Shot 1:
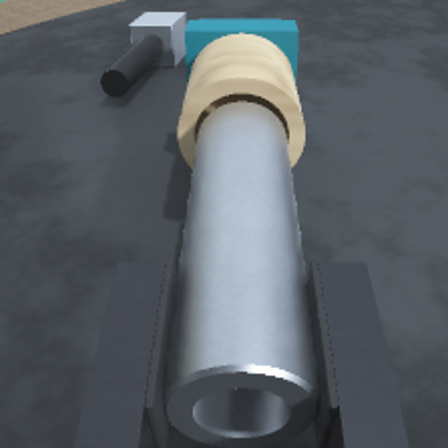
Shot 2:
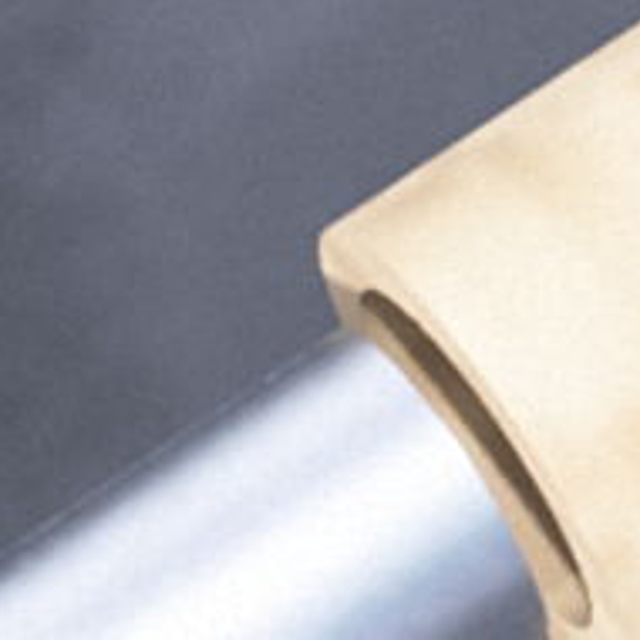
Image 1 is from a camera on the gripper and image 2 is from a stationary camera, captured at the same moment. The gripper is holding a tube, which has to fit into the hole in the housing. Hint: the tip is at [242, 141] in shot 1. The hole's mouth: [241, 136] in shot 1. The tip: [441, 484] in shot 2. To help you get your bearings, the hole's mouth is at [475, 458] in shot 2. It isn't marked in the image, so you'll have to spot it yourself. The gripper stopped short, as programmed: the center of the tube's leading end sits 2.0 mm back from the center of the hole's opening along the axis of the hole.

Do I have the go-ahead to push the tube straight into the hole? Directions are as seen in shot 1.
Yes. It's lined up and straight, so guide it straight in.
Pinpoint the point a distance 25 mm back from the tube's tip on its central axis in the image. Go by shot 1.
[241, 217]
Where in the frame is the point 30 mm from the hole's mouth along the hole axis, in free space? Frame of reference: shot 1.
[241, 228]
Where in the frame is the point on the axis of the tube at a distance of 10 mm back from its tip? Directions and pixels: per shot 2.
[266, 603]
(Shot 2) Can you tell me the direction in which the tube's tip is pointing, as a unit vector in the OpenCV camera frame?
[0.79, -0.52, 0.32]
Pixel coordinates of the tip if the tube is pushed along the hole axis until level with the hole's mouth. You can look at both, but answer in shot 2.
[476, 461]
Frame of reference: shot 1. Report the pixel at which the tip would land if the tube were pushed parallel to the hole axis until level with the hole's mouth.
[242, 137]
